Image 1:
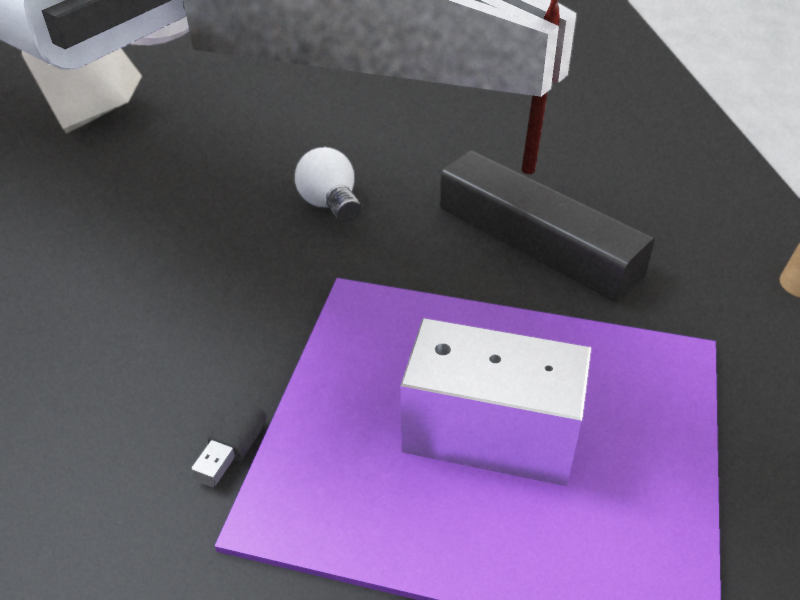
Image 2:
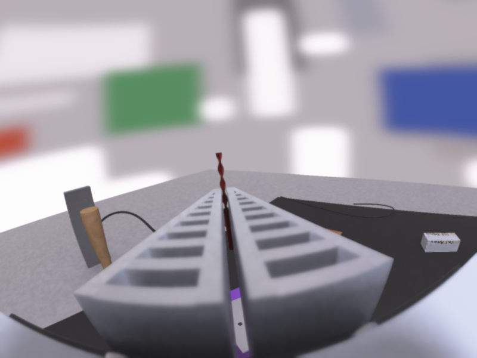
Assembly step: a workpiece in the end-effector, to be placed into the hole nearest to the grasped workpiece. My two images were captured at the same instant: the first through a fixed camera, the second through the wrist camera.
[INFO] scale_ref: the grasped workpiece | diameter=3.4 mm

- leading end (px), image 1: (528, 171)
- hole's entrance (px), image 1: (495, 358)
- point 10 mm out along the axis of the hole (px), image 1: (497, 336)
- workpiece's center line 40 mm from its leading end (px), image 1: (552, 13)
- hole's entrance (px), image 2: (240, 323)
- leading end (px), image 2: (231, 248)
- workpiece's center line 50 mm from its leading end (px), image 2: (220, 169)
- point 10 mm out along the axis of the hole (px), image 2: (239, 316)
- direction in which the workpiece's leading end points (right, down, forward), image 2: [0.11, 0.97, 0.20]
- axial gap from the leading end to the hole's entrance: 72.2 mm
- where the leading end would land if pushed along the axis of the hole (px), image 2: (240, 320)
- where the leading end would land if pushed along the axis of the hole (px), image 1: (506, 365)

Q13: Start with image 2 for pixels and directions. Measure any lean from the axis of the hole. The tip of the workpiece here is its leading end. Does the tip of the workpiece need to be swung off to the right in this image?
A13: No.

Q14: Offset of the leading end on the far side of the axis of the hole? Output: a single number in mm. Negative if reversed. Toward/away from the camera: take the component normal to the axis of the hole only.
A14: 4.2

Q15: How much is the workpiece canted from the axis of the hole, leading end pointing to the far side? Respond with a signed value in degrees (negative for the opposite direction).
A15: -1.0

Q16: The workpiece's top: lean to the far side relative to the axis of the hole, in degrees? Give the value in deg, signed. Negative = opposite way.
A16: 1.0

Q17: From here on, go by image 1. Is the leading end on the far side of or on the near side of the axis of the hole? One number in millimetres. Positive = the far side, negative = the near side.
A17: -2.3
